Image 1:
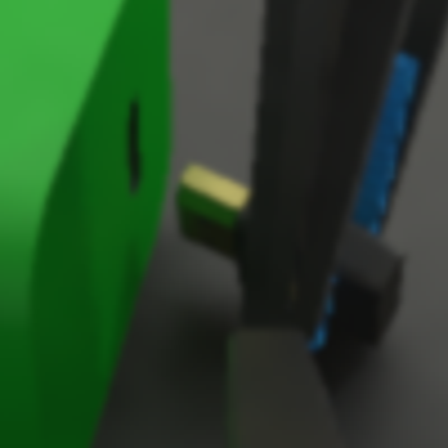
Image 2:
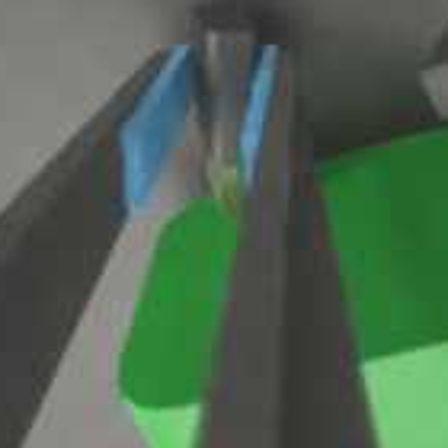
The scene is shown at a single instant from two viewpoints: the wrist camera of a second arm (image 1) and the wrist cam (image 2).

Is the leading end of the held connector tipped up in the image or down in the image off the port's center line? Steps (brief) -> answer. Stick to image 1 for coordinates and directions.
Leading end at [185, 204]
20 mm back along its center line: [327, 271]
If it were straight, that would be at [343, 228]
The difference has a component of 44.6 px down in the image
At about 8.16 px/mm, that's 44.6 / 8.16 = 5.5 mm
Its tail end leans asin(5.5 / 20) = 16° that way, so its leading end points up in the image
=> up
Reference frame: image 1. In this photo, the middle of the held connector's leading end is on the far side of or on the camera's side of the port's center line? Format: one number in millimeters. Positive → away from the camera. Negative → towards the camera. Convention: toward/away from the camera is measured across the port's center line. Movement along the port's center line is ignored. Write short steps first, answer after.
Image 1: leading end at [185, 204], port at [133, 148]
Image 2: leading end at [228, 194], port at [264, 262]
Let g be the gap along the axis, d the offset away from image 1's camera, and s the offset downward in image 1
s ≈ 5.7 mm
In image 1 it looks 7.3 mm out along the axis: 0.98 g + 0.19 d = 7.3
In image 2 it looks -1.1 mm across the axis (right is positive): -0.46 d + 0.89 s = -1.1
Solving: g = 4.8 mm, d = 13.4 mm
=> 13.4
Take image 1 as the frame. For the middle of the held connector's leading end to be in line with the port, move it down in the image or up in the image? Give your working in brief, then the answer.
Leading end at [185, 204], port at [133, 148]
Gap along the axis ≈ 4.9 mm
Pushed straight in, it lands at [147, 198]
Its miss has a component of 47.4 px down in the image
Scale that way ≈ 8.26 px/mm
Offset = 47.4 / 8.26 = 5.7 mm
=> up
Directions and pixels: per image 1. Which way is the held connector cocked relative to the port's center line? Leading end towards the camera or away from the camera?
away
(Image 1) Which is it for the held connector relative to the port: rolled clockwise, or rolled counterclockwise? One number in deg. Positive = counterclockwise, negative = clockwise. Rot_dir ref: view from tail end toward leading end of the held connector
16
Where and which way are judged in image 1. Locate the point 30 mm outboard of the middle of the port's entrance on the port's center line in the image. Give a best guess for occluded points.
[388, 185]
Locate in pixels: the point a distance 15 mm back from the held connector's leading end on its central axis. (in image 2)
[225, 105]
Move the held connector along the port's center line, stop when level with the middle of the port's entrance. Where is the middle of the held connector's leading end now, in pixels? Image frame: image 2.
[238, 218]
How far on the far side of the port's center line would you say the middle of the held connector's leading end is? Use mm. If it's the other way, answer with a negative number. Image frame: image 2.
14.4
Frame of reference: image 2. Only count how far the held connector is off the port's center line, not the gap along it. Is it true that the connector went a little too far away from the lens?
Yes
